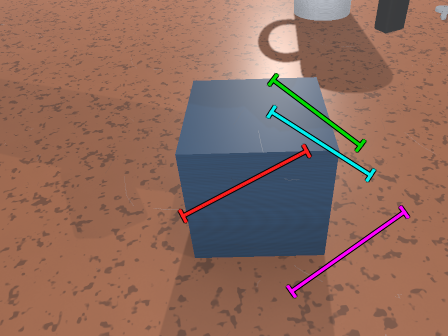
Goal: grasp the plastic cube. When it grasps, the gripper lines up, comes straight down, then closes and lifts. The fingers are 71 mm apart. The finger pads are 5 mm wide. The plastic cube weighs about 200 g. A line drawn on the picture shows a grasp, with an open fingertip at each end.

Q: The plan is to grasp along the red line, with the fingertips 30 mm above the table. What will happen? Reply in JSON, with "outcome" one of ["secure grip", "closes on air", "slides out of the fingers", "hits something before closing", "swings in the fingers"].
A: {"outcome": "hits something before closing"}
